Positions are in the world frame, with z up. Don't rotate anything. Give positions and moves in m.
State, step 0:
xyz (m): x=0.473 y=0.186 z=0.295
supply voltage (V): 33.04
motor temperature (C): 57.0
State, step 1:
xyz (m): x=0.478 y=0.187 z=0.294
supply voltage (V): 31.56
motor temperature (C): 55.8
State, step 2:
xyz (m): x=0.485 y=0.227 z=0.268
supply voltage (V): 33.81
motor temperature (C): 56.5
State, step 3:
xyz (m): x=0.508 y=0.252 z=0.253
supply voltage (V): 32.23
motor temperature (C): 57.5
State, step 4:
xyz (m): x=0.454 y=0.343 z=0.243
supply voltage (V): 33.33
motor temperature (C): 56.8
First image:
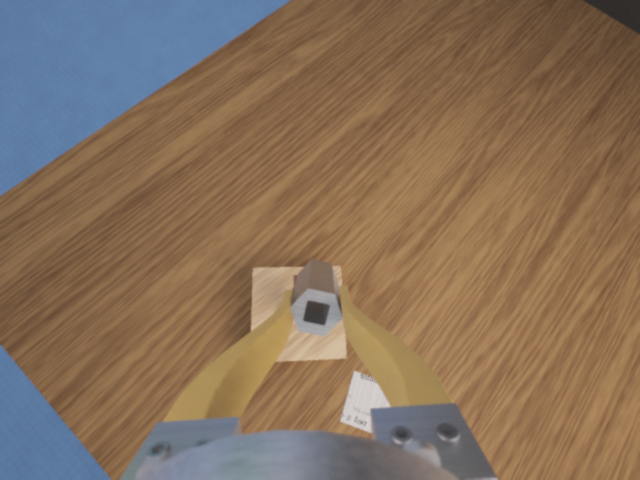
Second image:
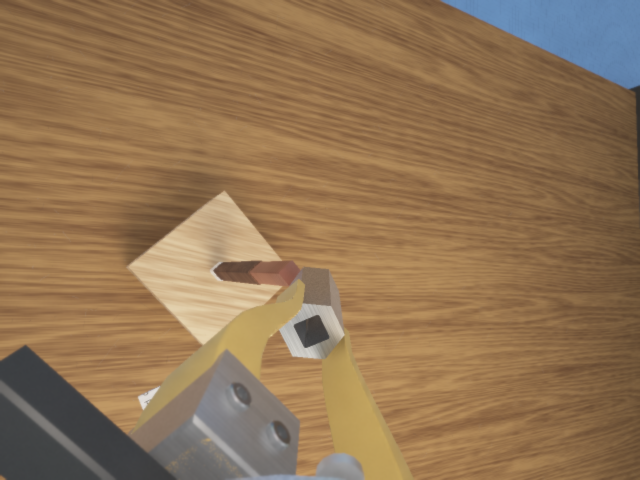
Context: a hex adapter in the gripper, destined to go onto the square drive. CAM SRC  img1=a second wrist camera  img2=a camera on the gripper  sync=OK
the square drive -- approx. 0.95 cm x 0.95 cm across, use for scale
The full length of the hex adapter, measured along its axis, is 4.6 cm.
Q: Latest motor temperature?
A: 56.8 C
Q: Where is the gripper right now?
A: x=0.454 y=0.343 z=0.243
